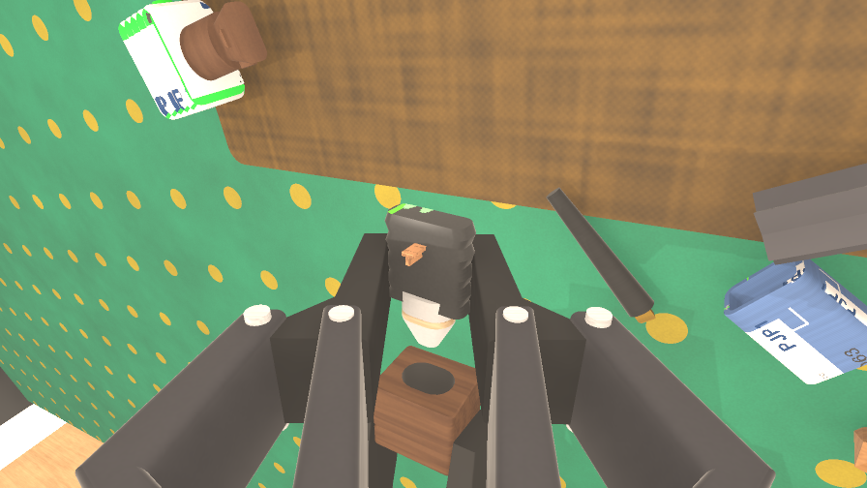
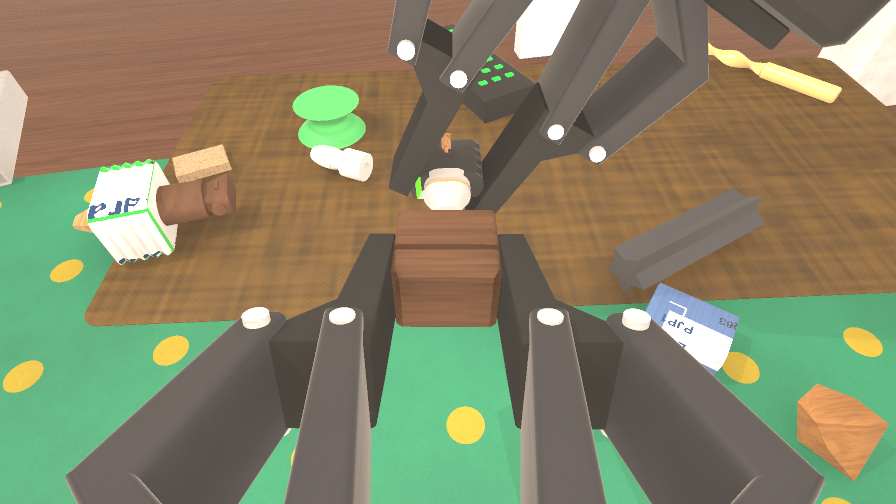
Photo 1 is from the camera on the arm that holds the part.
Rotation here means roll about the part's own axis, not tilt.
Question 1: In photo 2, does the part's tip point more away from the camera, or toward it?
Toward
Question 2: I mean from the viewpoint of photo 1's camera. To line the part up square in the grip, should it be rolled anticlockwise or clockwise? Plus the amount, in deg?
32° anticlockwise
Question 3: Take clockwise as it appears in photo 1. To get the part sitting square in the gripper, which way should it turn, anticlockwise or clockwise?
Anticlockwise
